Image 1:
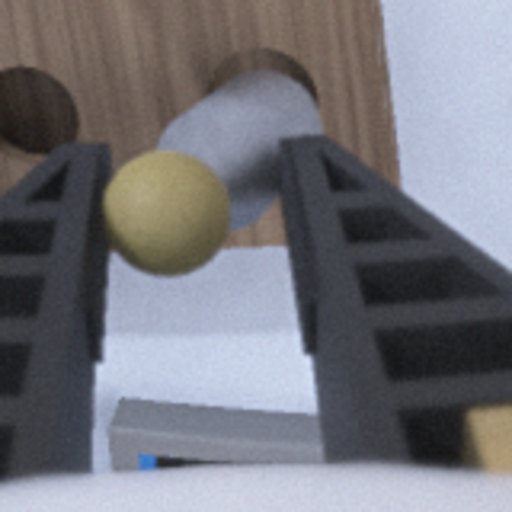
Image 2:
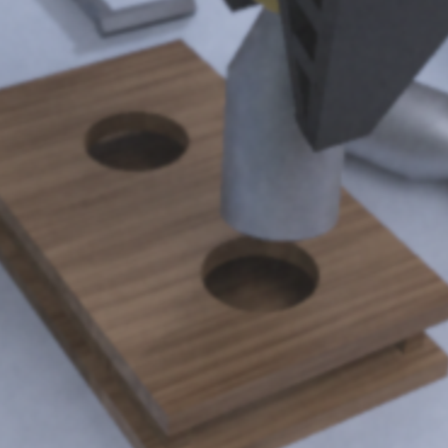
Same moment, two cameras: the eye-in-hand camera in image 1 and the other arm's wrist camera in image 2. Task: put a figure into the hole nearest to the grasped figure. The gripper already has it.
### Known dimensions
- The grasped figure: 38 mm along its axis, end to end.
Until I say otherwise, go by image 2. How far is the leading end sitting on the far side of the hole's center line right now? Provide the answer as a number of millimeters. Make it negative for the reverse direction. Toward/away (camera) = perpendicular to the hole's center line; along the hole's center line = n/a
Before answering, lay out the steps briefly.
Image 2: leading end at [278, 216], hole at [260, 272]
Image 1: leading end at [267, 124], hole at [262, 101]
Let g be the gap along the axis, d the offset away from image 2's camera, and s the offset to the right in image 2
s ≈ 1.9 mm
In image 2 it looks 6.8 mm out along the axis: 0.77 g + 0.64 d = 6.8
In image 1 it looks 1.6 mm across the axis (right is positive): -1.0 d + 0.1 s = 1.6
Solving: g = 10.0 mm, d = -1.4 mm
=> -1.4
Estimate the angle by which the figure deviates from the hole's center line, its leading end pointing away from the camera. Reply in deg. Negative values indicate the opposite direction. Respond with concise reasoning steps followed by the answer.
If it were straight, the figure would be seen about 53° from end-on
It's seen about 64° from end-on
Its tail end leans 64 - 53 = 11° away from the camera, so its leading end points towards the camera
=> -11
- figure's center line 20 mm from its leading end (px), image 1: [208, 176]
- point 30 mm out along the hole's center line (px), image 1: [221, 203]
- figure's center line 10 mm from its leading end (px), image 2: [283, 139]
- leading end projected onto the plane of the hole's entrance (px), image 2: [274, 281]
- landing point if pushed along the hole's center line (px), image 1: [278, 94]
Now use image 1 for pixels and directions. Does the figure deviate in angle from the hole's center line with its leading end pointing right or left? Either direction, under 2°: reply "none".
right
